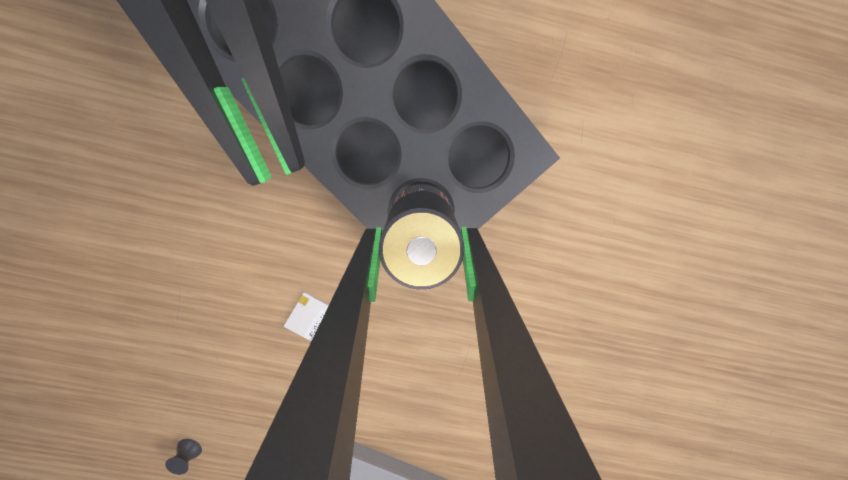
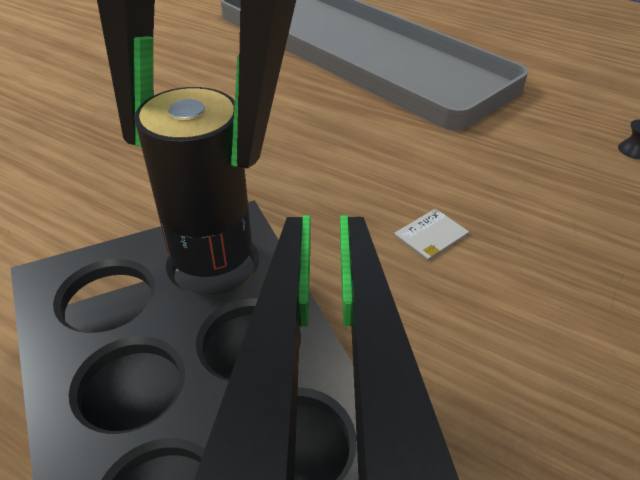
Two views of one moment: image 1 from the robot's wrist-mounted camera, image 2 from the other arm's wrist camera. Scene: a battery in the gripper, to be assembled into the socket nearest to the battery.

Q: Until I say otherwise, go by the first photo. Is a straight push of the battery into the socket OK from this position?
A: Yes. It's lined up and straight, so guide it straight in.
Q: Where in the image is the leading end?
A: (421, 214)
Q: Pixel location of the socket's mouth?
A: (421, 211)
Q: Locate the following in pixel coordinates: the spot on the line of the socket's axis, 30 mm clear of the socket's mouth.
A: (421, 225)
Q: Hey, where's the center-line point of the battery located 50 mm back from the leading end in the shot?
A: (421, 242)
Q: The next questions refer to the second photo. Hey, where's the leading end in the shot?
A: (210, 247)
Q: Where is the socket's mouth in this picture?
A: (213, 260)
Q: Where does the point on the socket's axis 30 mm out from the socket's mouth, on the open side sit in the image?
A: (203, 203)
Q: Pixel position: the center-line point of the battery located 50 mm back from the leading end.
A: (192, 140)
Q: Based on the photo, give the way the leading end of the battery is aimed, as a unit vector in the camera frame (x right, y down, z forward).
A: [-0.02, 0.71, 0.70]
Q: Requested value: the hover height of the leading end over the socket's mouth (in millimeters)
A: 7.8 mm
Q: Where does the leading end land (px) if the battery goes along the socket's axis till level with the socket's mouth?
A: (212, 260)
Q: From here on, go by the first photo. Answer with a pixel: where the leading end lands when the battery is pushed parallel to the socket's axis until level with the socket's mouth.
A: (421, 211)
